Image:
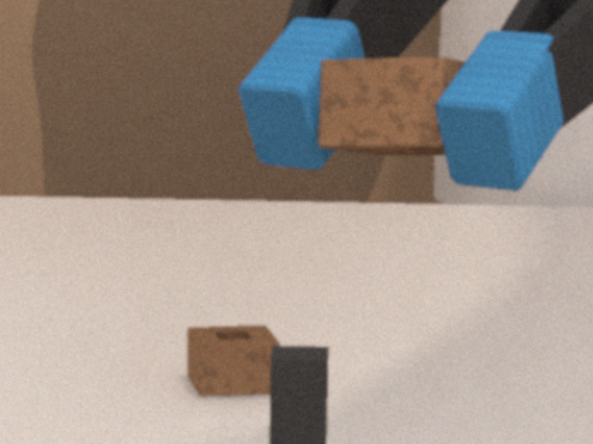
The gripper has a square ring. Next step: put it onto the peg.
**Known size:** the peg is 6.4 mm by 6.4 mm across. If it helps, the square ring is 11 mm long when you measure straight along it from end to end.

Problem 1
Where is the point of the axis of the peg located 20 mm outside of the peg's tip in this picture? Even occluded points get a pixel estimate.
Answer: (303, 174)
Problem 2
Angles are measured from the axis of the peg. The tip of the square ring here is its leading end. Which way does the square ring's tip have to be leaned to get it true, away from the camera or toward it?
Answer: Away
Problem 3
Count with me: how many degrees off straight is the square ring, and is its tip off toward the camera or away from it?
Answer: 12 degrees, toward the camera.
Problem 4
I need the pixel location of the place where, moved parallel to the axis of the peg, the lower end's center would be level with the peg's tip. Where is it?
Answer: (403, 286)
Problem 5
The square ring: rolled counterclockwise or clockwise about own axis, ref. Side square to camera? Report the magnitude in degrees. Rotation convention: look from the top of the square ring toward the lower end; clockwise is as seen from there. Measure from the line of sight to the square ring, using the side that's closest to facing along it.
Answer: clockwise, 27°
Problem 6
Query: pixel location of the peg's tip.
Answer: (299, 352)
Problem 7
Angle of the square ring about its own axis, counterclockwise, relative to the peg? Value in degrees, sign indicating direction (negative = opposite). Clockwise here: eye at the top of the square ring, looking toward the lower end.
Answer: -29
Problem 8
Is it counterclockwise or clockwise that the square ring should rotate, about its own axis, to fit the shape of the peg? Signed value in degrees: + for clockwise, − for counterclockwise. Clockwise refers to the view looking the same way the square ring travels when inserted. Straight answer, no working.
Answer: -29
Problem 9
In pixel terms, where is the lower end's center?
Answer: (407, 151)
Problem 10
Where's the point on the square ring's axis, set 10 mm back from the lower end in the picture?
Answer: (410, 70)
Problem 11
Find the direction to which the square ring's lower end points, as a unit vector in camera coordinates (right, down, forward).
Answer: [-0.03, 1.00, 0.06]
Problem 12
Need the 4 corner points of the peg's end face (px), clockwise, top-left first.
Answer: (272, 345), (328, 346), (328, 360), (270, 359)
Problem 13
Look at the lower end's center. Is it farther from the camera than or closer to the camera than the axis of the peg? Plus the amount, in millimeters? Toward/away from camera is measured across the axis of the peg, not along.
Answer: farther, 35.3 mm
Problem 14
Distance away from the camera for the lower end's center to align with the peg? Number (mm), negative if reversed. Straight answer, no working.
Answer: -35.3
